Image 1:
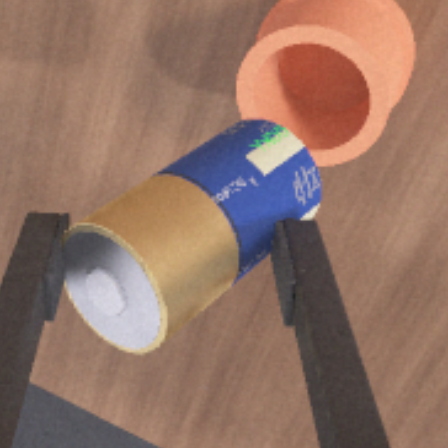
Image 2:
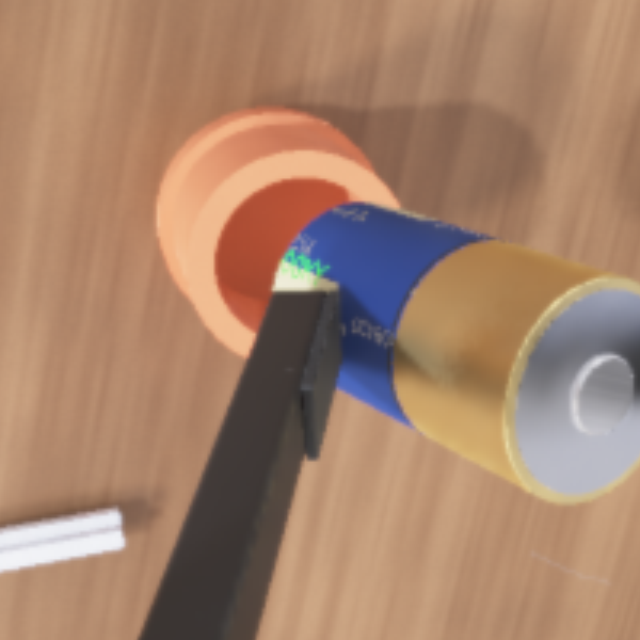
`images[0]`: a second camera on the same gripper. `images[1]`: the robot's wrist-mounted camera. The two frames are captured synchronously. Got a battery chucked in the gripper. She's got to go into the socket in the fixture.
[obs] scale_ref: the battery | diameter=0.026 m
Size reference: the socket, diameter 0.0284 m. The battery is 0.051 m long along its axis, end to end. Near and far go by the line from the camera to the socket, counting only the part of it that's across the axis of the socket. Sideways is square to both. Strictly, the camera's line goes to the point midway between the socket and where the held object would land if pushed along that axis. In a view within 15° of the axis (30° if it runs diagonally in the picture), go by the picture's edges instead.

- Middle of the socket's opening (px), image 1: [310, 98]
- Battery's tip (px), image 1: [269, 174]
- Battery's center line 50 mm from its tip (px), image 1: [108, 290]
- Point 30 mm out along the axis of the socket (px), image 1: [279, 156]
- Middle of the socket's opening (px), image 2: [302, 262]
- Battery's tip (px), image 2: [354, 291]
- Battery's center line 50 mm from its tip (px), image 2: [598, 393]
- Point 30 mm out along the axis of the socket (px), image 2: [342, 319]
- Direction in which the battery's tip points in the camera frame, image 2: [-0.62, -0.22, 0.75]
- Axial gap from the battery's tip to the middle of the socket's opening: 31.0 mm
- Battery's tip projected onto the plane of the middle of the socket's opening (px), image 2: [311, 236]
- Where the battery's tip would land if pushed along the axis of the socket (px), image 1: [301, 112]

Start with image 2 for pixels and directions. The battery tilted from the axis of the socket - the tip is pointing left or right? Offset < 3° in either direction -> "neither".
Left

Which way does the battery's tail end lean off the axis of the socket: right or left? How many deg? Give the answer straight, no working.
Right, 19°

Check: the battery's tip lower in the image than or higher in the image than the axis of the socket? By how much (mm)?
Higher, 4.2 mm

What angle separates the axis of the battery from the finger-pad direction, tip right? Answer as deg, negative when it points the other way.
-39

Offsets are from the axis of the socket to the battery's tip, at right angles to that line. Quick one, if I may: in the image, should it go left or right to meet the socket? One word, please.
left

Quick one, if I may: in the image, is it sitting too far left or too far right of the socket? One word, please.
right

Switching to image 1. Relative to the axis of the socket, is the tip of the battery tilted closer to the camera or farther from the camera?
Closer

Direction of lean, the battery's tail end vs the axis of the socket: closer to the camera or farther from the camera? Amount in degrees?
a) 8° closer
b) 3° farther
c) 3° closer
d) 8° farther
d
